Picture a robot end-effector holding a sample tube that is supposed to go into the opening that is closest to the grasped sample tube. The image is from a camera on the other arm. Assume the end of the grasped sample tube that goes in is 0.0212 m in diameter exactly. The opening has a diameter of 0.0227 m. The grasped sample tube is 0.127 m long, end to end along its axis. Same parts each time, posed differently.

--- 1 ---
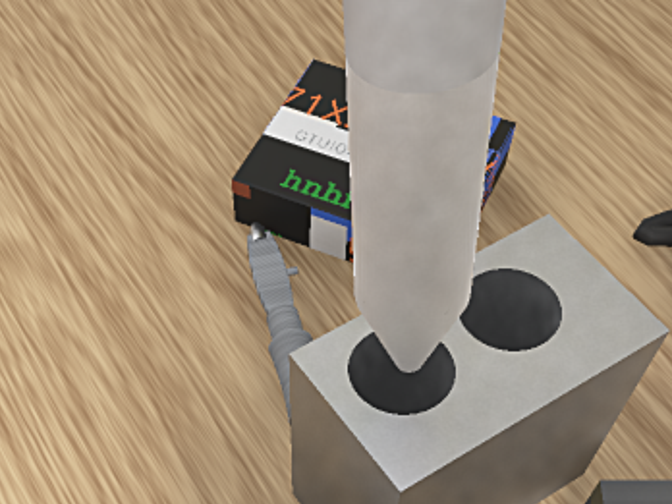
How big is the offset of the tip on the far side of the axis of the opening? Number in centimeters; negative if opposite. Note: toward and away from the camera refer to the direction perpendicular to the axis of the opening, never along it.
-0.17

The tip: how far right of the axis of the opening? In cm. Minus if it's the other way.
0.13

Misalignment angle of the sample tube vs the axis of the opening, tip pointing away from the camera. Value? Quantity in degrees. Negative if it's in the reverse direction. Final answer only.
-3

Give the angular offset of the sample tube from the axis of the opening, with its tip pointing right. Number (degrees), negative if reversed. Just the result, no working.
6
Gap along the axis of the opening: 0.48 cm

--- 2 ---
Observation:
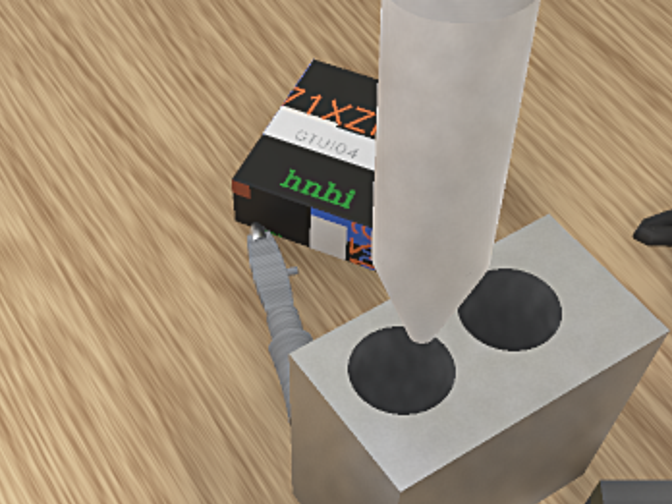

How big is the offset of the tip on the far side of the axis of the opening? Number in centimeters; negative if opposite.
0.07

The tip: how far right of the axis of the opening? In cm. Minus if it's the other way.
0.27

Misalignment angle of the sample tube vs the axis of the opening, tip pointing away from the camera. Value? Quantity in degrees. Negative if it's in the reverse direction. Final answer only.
-5

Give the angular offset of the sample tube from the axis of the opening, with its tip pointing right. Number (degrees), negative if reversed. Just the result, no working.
3
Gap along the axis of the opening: 1.11 cm

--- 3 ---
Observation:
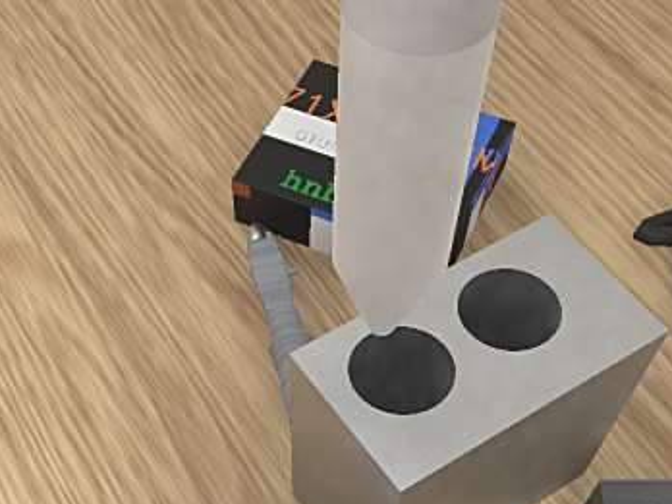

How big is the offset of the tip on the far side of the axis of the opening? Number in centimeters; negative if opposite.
0.29

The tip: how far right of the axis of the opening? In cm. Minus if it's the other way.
-0.55

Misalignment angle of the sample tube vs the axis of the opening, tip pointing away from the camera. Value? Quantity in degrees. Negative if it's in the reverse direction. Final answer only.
0

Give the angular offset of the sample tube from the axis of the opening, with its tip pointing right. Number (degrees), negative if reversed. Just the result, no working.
0
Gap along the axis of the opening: 0.93 cm

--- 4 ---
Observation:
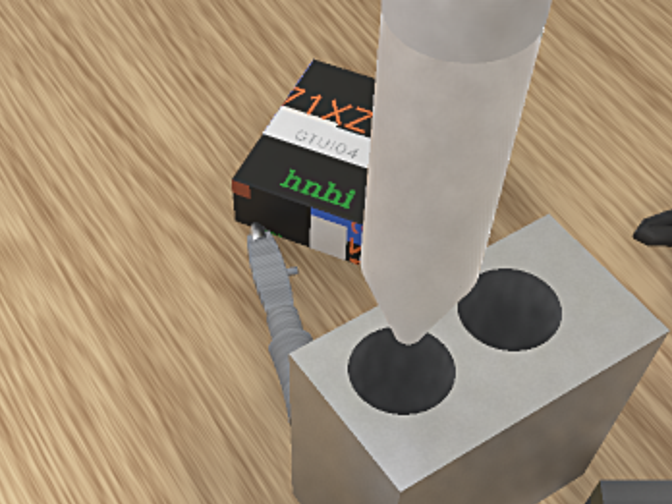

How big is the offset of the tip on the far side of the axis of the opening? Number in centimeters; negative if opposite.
0.00

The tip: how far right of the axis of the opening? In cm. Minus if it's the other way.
0.00

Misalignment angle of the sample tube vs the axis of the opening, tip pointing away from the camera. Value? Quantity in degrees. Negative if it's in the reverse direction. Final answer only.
0

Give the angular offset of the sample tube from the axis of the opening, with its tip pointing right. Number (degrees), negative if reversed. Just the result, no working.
0
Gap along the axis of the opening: 1.13 cm
